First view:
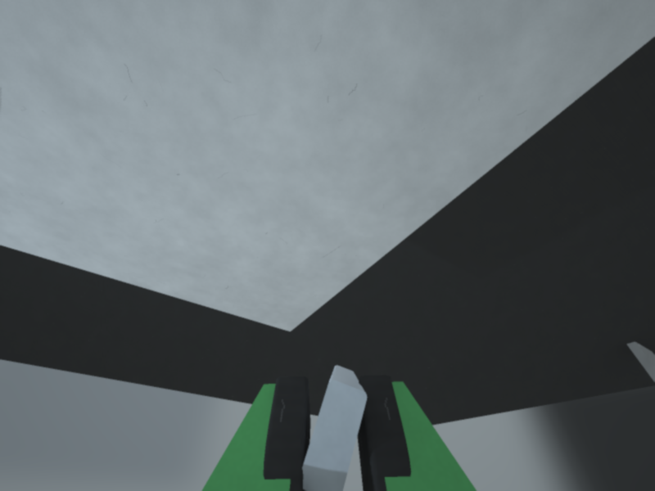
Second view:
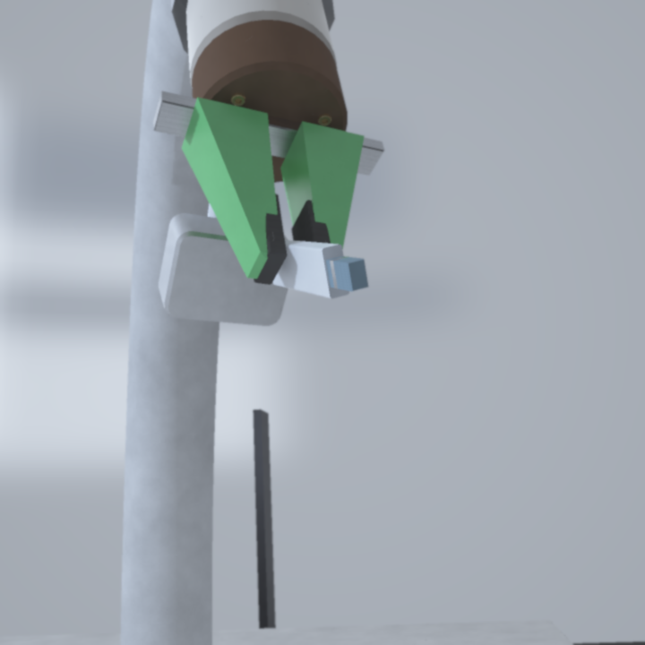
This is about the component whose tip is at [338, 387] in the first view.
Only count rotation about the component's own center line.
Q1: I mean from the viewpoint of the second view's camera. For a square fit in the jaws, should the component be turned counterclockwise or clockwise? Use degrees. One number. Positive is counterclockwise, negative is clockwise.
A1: -20

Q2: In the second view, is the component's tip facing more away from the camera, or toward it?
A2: Toward

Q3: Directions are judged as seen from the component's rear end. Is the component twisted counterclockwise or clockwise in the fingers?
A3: Clockwise

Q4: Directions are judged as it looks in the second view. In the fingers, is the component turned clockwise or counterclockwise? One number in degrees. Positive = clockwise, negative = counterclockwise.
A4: -20

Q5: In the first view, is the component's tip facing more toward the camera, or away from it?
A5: Away
